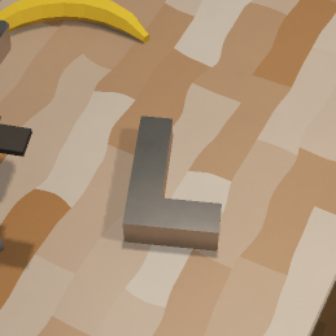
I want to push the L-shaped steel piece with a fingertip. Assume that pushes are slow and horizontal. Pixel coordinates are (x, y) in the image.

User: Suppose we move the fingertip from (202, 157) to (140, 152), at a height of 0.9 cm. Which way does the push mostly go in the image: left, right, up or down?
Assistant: left

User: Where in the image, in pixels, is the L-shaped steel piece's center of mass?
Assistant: (161, 192)

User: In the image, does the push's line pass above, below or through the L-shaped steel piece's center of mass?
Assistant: Above it

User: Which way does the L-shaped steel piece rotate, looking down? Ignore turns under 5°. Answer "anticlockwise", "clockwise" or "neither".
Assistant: anticlockwise
